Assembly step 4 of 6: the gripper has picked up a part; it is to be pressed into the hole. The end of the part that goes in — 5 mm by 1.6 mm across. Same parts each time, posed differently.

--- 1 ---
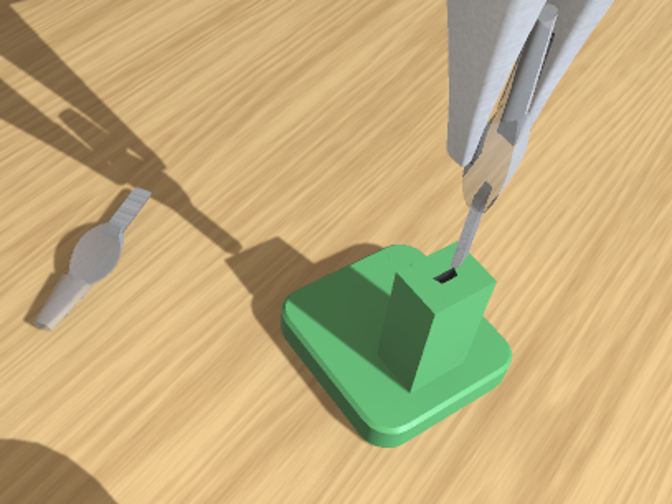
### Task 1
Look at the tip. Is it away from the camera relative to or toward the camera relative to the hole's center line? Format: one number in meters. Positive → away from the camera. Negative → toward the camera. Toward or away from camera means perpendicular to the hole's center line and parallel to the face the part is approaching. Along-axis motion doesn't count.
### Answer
-0.0024
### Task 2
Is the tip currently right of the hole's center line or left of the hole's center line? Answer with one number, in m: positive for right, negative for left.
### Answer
+0.0014
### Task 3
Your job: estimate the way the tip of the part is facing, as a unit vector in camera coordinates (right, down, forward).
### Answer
[-0.10, 0.56, 0.82]

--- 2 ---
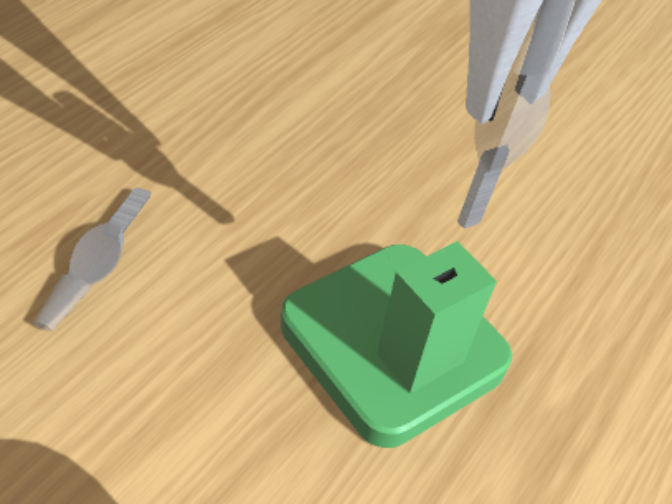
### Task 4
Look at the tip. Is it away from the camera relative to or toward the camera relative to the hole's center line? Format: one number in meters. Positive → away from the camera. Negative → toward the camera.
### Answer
+0.0033
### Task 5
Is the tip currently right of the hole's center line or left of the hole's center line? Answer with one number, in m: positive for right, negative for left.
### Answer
+0.0010
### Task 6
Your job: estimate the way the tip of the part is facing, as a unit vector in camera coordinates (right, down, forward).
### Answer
[-0.12, 0.52, 0.85]

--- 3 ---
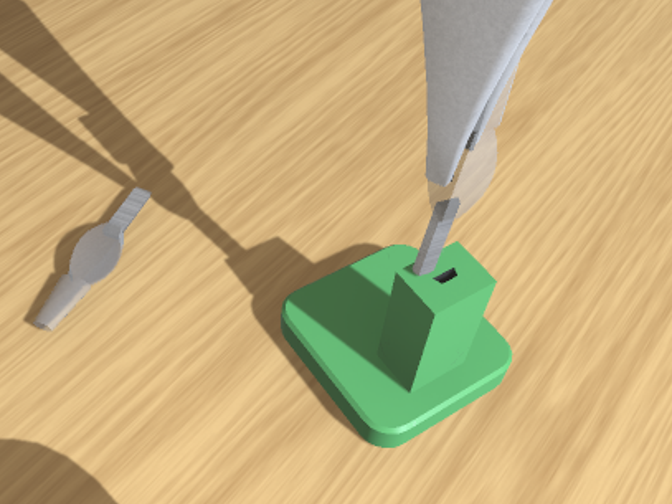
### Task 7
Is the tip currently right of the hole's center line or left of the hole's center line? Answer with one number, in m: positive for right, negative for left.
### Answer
-0.0046
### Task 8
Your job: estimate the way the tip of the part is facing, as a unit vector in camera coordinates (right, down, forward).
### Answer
[-0.18, 0.60, 0.78]

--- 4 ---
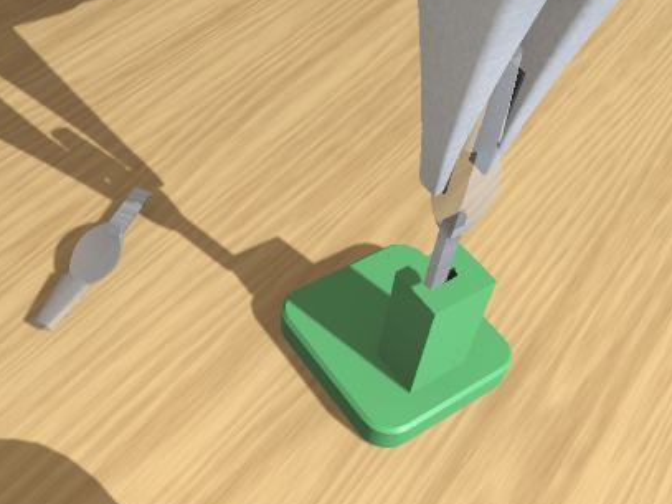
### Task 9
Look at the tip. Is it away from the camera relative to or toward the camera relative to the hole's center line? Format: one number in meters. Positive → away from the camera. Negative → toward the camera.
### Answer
-0.0057
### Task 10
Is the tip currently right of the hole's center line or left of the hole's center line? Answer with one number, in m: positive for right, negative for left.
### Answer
-0.0017
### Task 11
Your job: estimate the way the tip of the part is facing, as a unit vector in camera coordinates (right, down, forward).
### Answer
[-0.09, 0.54, 0.84]

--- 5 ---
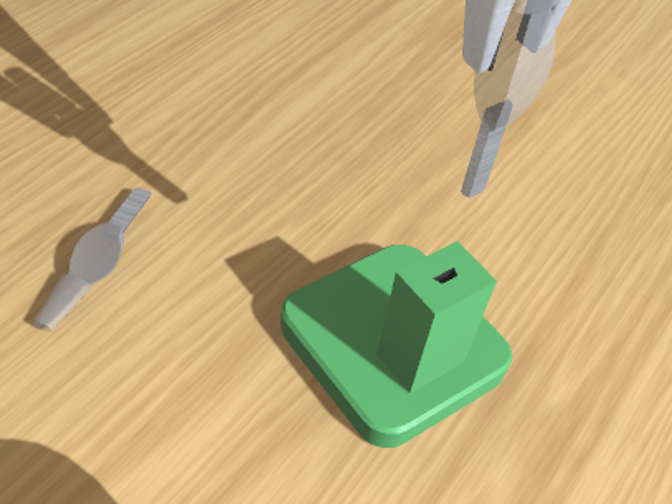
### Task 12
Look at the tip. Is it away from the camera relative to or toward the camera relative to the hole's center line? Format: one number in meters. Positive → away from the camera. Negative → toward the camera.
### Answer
0.0000
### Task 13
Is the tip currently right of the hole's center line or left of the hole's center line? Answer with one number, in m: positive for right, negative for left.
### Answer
0.0000
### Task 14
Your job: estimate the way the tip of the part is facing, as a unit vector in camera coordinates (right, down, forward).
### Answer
[-0.09, 0.55, 0.83]

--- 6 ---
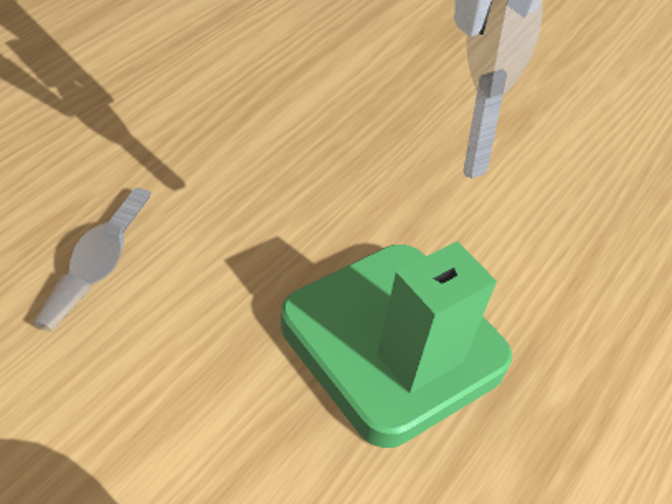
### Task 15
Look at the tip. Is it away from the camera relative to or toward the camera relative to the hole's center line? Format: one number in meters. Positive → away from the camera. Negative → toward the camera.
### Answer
+0.0030
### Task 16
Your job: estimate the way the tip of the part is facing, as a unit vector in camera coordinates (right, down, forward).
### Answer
[-0.04, 0.70, 0.71]

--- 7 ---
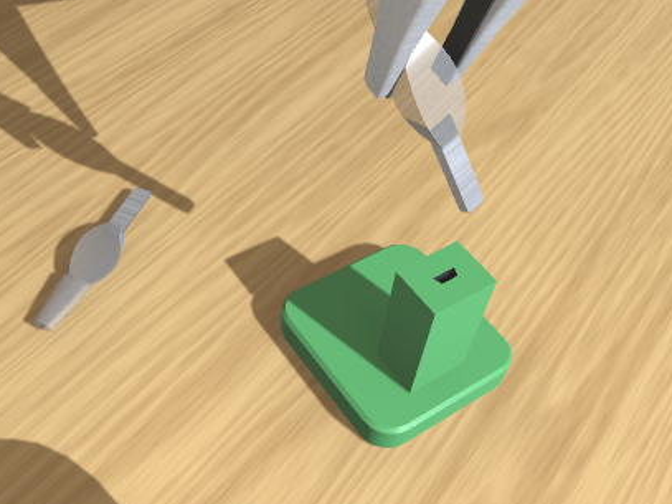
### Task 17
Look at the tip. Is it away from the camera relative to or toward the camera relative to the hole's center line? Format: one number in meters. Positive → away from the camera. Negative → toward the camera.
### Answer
-0.0007
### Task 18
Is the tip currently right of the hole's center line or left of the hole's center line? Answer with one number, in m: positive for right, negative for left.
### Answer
+0.0009
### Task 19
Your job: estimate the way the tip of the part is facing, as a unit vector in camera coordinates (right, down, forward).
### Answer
[0.43, 0.57, 0.70]

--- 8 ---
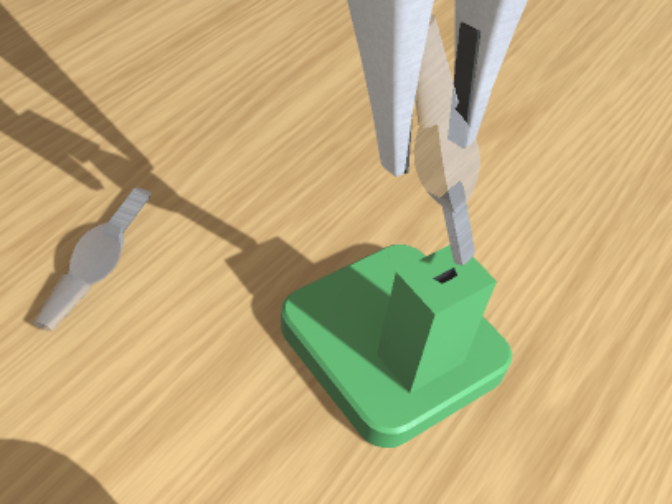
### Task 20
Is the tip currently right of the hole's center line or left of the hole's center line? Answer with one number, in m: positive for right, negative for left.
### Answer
+0.0026
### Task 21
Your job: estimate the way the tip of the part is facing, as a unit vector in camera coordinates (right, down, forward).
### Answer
[0.26, 0.55, 0.79]
